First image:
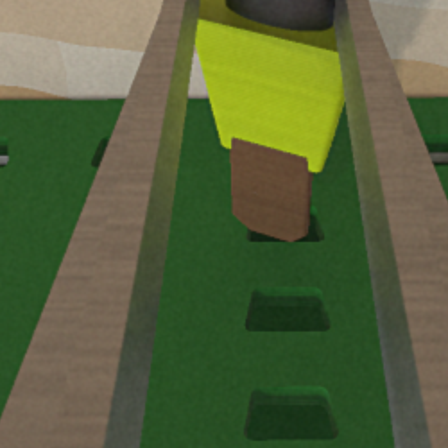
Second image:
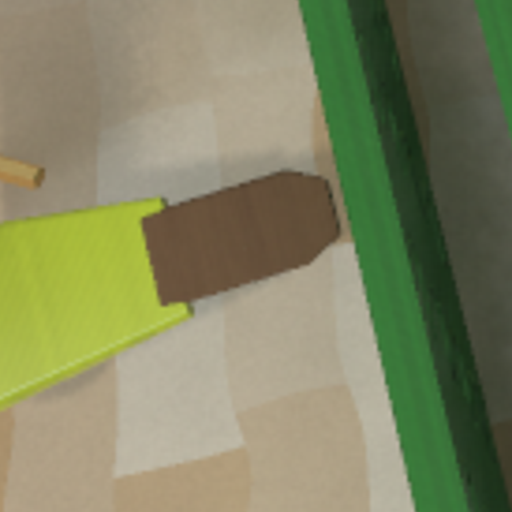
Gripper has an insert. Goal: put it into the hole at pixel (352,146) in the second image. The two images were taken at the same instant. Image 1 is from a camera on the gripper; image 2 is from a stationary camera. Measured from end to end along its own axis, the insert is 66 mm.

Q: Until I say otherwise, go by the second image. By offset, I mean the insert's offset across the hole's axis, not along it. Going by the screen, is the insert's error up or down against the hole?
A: The error is down on the screen.
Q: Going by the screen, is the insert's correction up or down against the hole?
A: The correction is up on the screen.
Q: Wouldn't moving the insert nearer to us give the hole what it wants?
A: Yes
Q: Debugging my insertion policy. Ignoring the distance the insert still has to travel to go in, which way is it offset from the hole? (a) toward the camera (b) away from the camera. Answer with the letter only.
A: b
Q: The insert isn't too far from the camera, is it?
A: Yes, it is.
